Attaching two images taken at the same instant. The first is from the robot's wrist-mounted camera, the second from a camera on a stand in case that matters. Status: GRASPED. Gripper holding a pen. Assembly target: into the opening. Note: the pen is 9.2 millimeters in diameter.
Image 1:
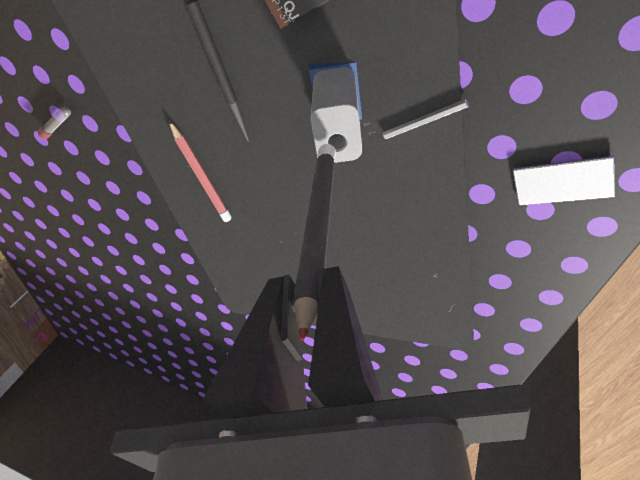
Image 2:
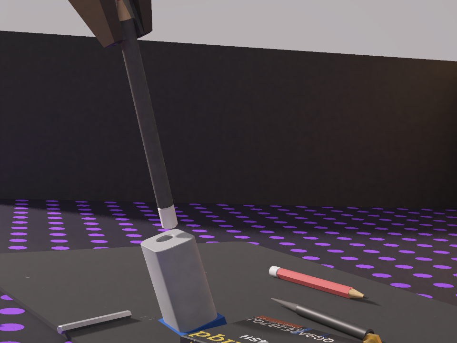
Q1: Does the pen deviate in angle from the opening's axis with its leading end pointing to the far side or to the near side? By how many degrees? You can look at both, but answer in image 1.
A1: 7.6° to the far side

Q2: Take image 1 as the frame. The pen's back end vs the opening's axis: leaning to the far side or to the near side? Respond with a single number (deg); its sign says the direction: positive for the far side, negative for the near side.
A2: -7.6

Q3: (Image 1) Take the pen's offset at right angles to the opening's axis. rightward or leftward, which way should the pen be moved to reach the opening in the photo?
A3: rightward

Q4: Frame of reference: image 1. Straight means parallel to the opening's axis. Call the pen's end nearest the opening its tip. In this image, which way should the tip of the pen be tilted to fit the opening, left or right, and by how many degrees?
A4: Left, 2.3 degrees

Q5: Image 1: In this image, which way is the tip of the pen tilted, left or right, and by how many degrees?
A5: Right, 2.3 degrees

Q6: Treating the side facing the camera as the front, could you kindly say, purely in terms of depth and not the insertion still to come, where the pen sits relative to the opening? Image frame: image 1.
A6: Behind it

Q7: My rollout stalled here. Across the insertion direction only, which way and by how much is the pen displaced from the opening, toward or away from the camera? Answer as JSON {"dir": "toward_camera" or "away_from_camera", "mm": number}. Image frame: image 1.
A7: {"dir": "away_from_camera", "mm": 2.4}
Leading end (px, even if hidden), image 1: x=326, y=151
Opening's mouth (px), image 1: x=336, y=142
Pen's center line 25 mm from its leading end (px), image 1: x=324, y=171
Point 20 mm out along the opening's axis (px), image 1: x=337, y=162
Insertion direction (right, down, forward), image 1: [0.04, -0.67, 0.74]
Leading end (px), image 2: x=170, y=226
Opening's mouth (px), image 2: x=165, y=238
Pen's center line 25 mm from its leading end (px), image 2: x=161, y=186
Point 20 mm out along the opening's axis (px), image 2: x=155, y=205
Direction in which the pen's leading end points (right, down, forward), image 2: [0.18, 0.92, 0.34]
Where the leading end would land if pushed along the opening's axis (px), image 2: x=172, y=234
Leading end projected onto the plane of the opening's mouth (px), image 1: x=327, y=146
